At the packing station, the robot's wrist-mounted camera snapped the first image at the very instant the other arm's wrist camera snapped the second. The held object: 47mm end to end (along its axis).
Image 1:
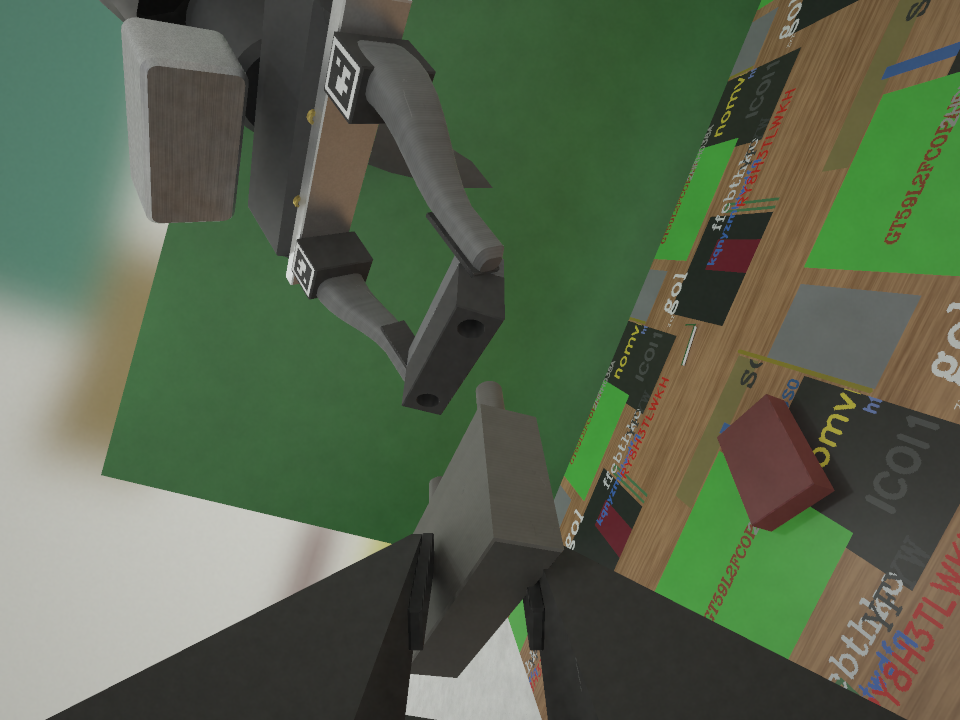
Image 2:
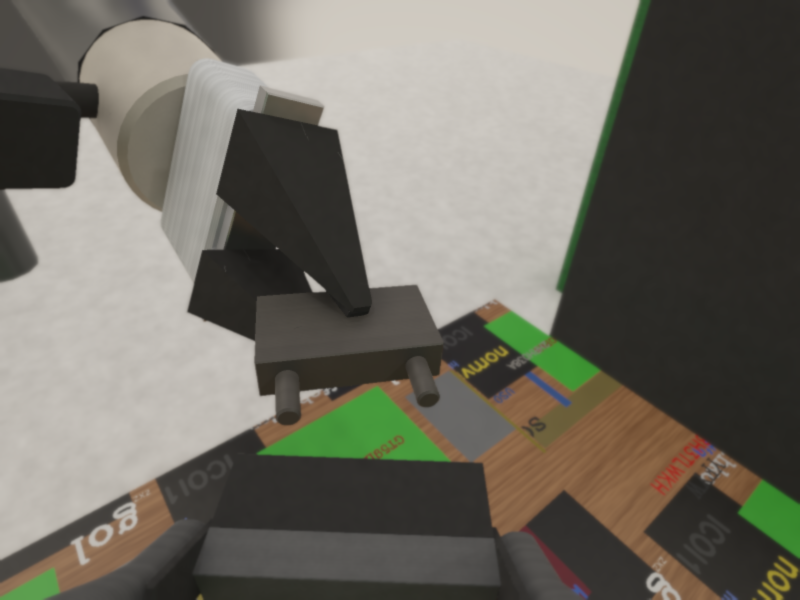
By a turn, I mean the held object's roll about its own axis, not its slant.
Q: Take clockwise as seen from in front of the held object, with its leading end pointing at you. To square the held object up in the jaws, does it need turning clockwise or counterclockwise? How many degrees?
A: 21 degrees clockwise
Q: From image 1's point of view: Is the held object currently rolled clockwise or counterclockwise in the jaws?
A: clockwise
